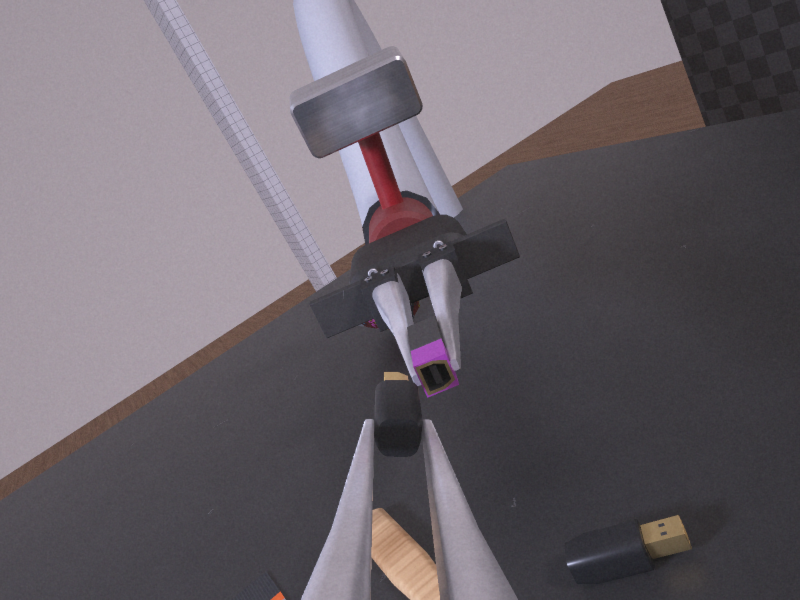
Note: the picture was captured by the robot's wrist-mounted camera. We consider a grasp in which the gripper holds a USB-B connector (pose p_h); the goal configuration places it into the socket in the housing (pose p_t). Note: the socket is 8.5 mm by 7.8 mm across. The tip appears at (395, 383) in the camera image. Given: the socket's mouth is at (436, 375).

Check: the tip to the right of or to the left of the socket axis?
left

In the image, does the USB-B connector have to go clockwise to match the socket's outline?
No.

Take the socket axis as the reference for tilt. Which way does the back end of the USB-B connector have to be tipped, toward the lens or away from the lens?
Away from the lens

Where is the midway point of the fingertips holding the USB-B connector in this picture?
(398, 426)

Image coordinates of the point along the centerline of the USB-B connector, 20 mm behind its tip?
(397, 411)

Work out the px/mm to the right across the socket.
3.2

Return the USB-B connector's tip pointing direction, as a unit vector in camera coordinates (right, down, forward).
[-0.03, -0.27, 0.96]

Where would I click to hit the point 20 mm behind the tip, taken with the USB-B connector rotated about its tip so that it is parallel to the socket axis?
(398, 414)

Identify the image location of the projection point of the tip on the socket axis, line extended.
(437, 382)

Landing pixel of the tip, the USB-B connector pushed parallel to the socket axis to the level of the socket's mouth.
(395, 377)
